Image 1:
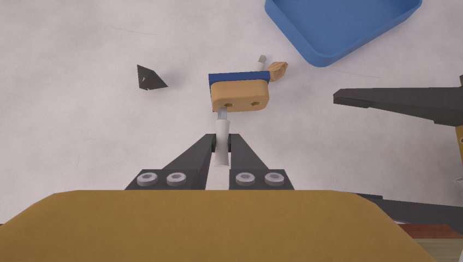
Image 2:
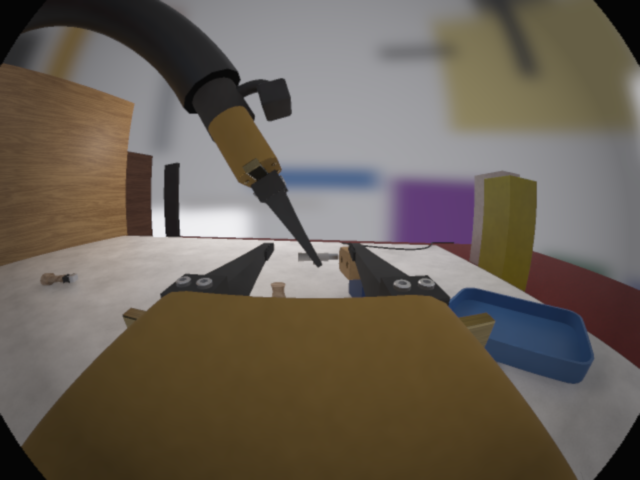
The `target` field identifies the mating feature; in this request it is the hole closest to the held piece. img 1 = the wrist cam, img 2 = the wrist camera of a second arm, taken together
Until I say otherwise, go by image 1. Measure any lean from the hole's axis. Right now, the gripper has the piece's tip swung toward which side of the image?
Right
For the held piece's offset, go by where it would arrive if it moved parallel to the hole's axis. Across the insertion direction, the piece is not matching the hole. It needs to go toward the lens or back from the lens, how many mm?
Back from the lens, 2 mm.
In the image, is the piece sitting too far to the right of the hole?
No
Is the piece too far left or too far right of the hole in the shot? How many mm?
Left, 4 mm
